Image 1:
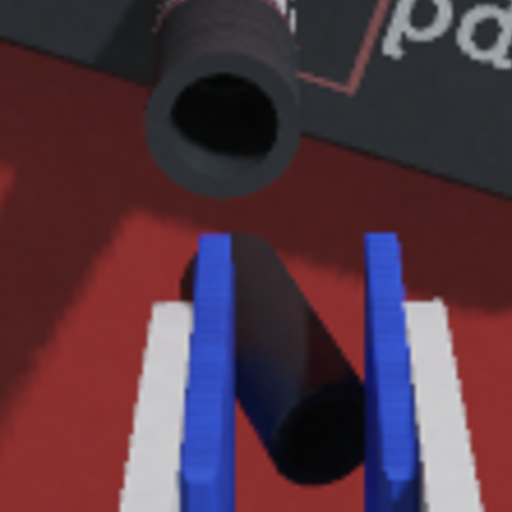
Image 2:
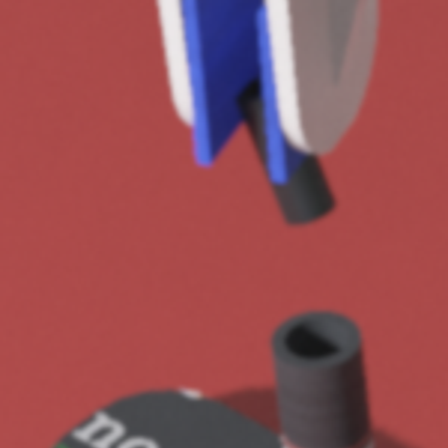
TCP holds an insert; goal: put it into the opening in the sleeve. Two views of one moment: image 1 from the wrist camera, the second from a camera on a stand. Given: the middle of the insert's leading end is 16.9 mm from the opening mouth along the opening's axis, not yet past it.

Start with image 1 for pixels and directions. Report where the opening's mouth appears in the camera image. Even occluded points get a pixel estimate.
(223, 125)

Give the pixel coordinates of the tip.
(230, 280)

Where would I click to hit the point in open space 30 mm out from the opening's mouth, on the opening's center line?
(218, 329)

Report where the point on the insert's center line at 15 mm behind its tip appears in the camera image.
(313, 414)

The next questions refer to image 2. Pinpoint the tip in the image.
(310, 211)

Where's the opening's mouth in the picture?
(316, 339)

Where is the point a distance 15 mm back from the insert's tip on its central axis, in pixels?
(266, 102)

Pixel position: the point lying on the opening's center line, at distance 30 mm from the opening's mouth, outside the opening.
(292, 142)

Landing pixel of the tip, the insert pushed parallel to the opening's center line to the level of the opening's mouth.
(323, 320)

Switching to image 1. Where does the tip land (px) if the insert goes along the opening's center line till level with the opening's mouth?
(231, 171)

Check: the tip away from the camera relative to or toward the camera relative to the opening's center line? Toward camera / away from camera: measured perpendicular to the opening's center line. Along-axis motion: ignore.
away

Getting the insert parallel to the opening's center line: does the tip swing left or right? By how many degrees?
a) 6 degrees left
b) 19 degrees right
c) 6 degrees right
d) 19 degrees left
b

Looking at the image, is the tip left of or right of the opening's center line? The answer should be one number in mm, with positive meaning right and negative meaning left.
1

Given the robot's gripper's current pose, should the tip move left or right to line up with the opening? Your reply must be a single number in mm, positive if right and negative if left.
-1

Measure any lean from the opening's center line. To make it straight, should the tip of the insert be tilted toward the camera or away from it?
The tip should be tilted 5° away from the camera.

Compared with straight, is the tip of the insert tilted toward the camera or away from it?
The tip is tilted 5° toward the camera.
